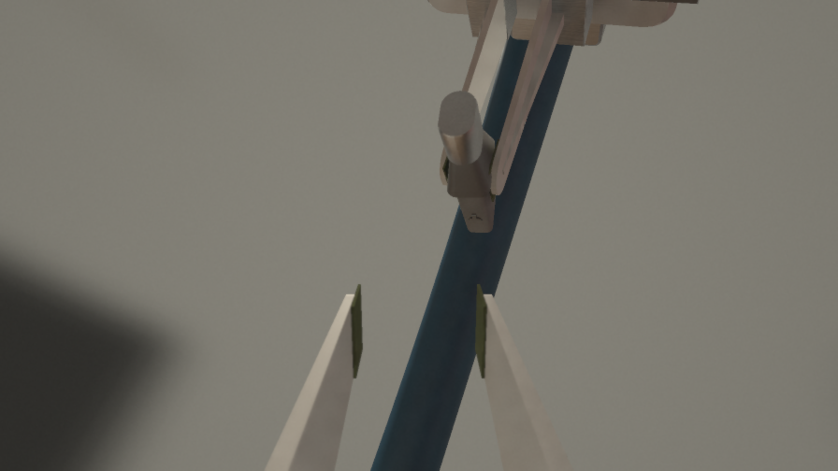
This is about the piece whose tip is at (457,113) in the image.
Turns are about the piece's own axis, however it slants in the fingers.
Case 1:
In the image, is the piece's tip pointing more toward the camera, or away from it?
toward
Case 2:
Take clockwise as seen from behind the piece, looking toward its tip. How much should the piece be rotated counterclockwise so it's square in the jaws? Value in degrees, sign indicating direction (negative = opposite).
11
